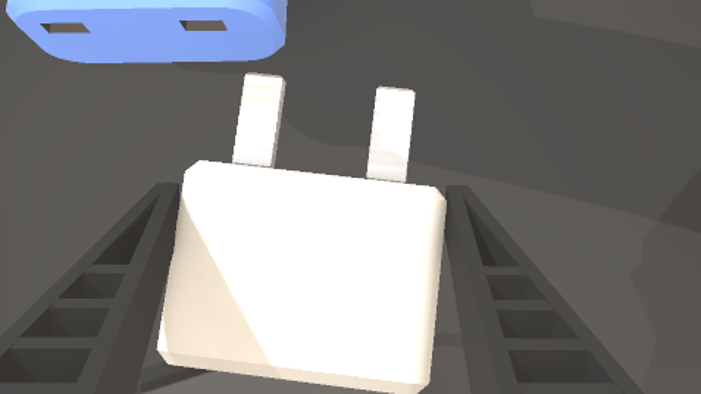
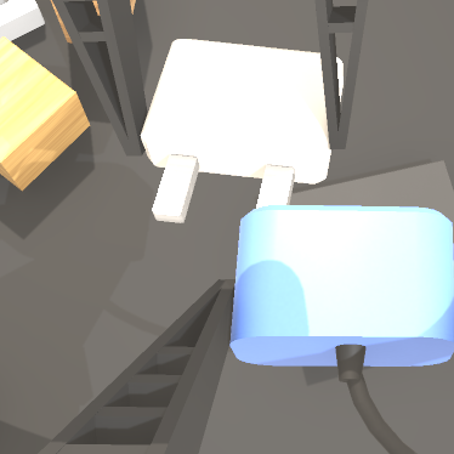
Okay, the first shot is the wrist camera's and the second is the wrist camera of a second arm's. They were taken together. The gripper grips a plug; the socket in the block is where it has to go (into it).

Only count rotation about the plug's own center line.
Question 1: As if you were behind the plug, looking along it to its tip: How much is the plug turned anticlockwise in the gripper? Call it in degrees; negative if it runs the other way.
5

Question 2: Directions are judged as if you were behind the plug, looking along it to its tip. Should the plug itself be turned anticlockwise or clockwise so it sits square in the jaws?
clockwise

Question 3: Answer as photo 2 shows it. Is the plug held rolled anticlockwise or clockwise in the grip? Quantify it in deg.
clockwise, 5°

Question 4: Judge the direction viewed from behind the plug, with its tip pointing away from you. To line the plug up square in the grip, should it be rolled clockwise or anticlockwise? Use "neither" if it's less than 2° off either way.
clockwise
